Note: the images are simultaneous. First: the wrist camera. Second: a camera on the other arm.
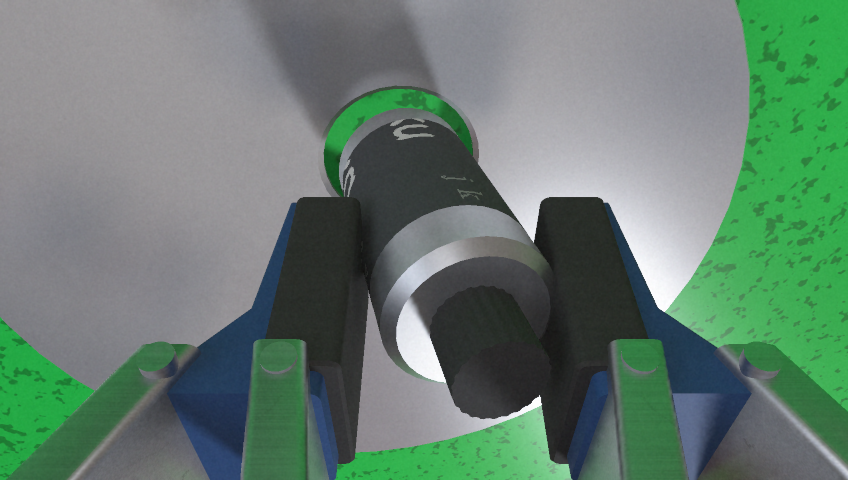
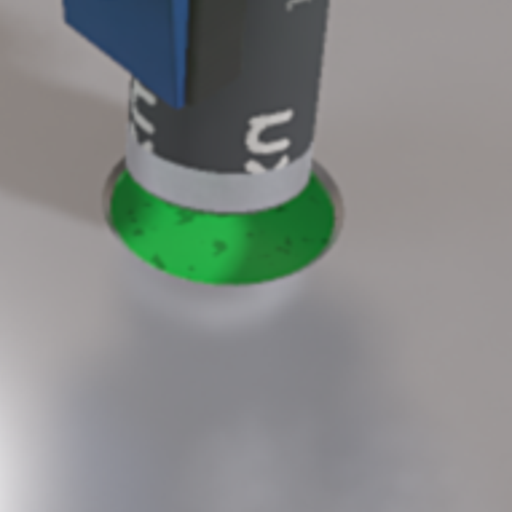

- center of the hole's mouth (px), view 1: (399, 161)
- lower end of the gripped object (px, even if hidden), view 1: (400, 164)
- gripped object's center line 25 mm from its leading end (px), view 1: (427, 221)
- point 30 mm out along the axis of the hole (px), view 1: (411, 243)
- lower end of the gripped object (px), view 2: (216, 174)
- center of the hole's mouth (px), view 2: (223, 203)
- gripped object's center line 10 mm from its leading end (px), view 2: (222, 116)
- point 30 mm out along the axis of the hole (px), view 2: (236, 42)
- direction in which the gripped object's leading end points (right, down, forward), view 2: [-0.07, 0.89, 0.46]
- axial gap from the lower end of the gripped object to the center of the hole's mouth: 5 mm
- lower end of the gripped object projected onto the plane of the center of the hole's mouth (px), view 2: (214, 197)
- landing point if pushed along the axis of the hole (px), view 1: (399, 154)
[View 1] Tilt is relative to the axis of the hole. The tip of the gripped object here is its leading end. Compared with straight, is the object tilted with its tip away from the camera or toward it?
It's tilted with its tip away from the camera.
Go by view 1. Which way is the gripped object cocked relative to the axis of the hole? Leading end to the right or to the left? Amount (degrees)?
8 degrees left
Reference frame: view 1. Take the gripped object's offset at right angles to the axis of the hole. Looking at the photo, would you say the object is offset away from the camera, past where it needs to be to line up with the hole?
No
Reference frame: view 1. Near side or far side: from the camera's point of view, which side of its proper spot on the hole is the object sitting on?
Near side
